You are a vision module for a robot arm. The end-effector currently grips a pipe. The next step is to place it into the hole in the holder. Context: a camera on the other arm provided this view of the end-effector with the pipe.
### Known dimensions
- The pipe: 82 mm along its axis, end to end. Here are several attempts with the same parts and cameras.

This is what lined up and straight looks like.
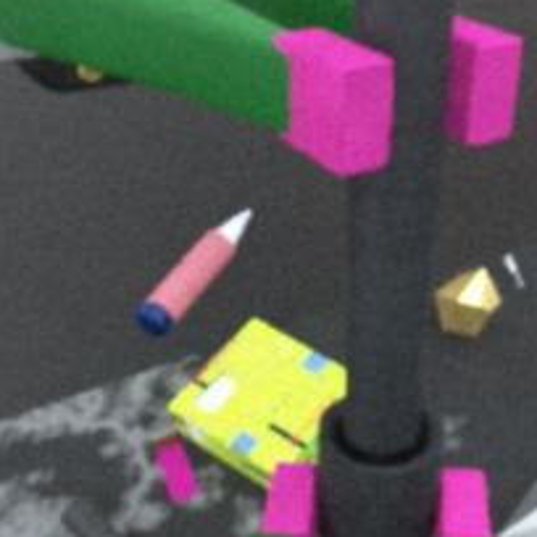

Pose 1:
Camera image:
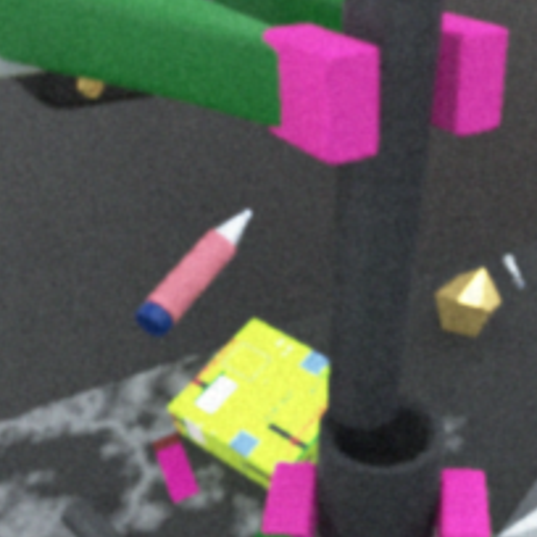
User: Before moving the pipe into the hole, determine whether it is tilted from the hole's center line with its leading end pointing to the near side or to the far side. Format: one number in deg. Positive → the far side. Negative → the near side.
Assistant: 2.8
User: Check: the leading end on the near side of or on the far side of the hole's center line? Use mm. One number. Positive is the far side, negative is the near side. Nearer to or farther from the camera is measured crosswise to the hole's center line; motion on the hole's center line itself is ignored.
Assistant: 5
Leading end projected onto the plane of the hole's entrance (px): [362, 409]
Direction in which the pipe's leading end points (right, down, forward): [-0.07, 0.81, 0.58]
